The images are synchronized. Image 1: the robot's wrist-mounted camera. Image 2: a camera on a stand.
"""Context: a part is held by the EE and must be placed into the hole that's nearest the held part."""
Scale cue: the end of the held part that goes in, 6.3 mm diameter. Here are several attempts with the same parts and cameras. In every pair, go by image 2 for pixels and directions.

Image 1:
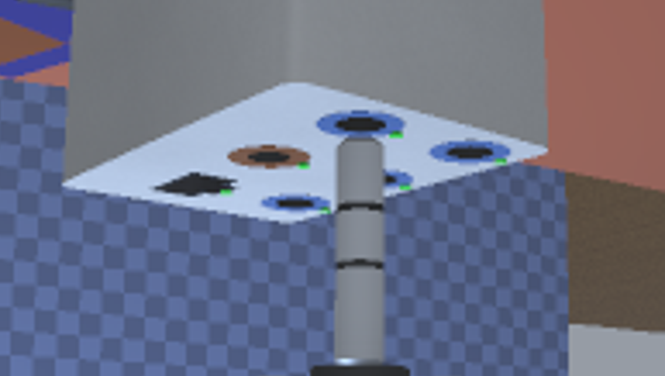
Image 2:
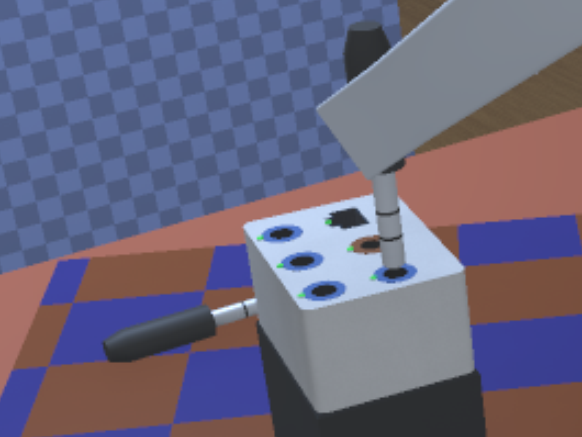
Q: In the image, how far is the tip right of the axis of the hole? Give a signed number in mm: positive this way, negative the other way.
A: 0.0
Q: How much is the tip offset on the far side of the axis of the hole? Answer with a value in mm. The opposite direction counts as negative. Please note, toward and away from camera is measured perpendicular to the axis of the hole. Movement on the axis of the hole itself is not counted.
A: 0.0
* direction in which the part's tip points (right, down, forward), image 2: [0.02, 0.89, 0.45]

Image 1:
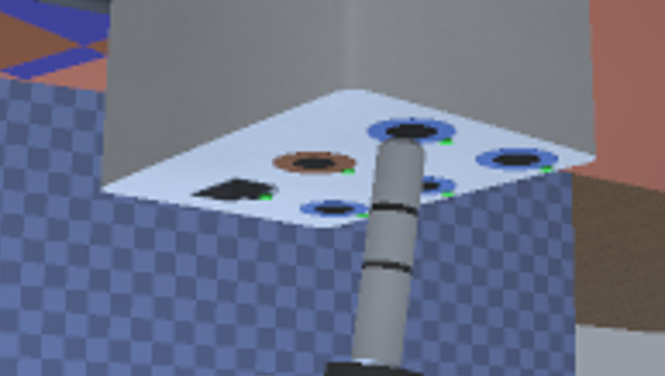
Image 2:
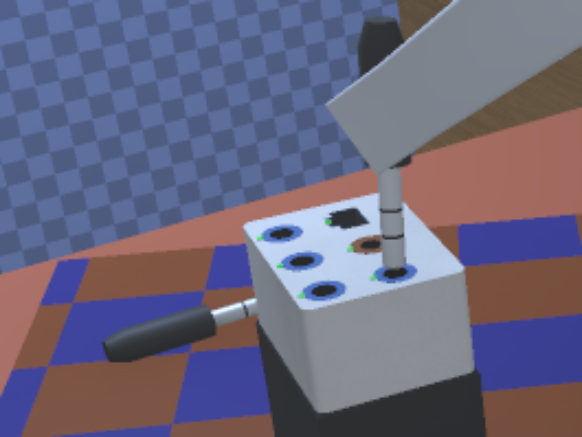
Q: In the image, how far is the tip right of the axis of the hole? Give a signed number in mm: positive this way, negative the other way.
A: 0.0
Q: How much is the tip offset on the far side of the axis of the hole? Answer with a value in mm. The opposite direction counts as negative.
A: 1.4
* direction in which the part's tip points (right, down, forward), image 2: [-0.02, 0.94, 0.35]

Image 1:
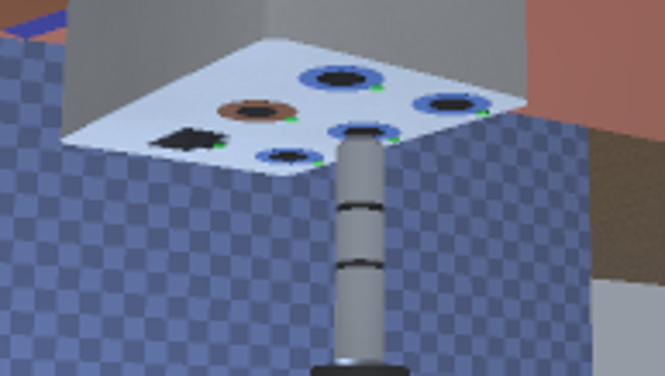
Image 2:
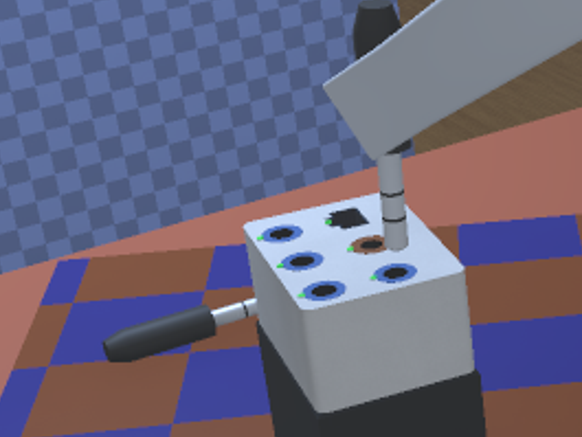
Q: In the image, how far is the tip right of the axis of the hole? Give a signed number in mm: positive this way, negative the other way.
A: 1.2
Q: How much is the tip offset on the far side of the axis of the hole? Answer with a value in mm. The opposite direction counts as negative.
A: -4.2
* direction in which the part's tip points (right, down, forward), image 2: [-0.01, 0.89, 0.46]

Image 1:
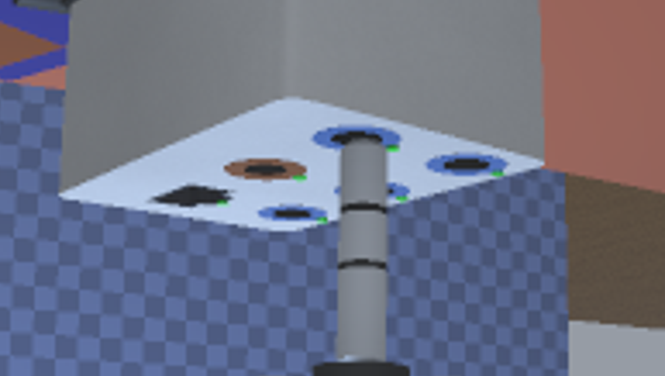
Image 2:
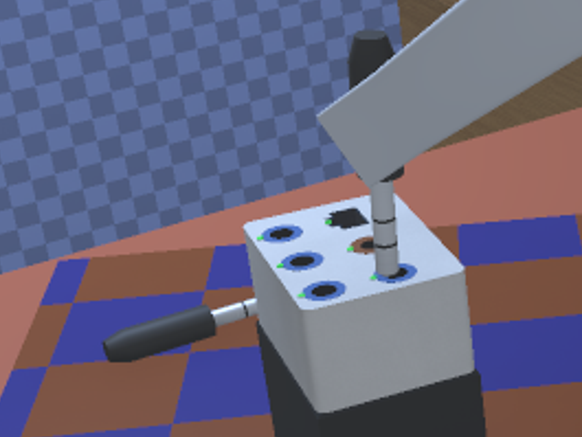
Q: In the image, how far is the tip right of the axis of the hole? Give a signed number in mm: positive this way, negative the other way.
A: -2.0
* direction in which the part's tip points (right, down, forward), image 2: [-0.03, 0.89, 0.46]

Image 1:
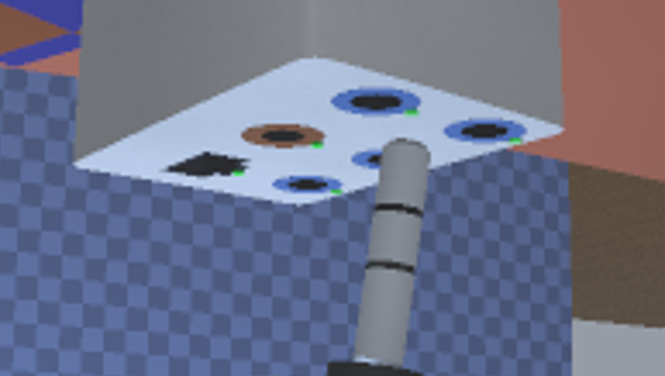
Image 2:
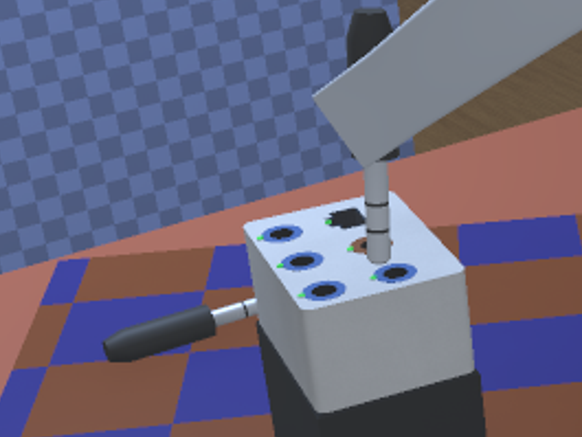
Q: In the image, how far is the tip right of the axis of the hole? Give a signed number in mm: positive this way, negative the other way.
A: -3.9
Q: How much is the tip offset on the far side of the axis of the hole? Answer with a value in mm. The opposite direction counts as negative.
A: -2.4
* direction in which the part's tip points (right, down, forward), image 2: [-0.04, 0.94, 0.34]

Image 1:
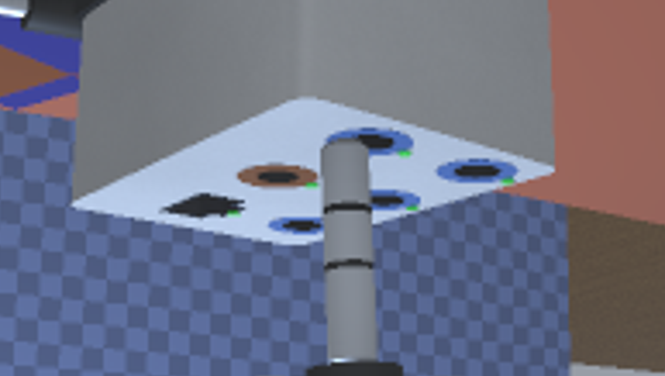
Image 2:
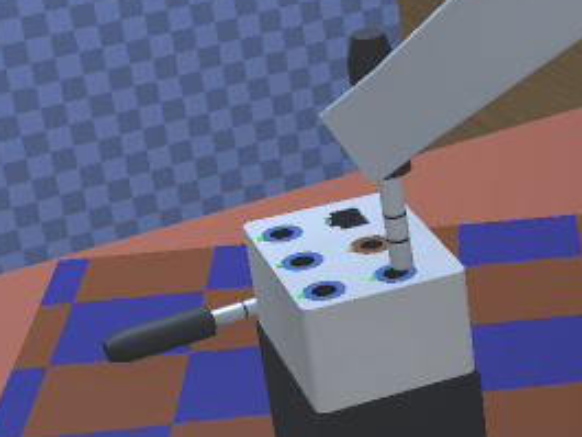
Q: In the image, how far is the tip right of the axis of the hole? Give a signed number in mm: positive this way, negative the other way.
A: 2.1
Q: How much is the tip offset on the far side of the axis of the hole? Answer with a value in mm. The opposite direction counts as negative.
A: 2.6
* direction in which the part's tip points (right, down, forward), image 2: [0.03, 0.87, 0.49]
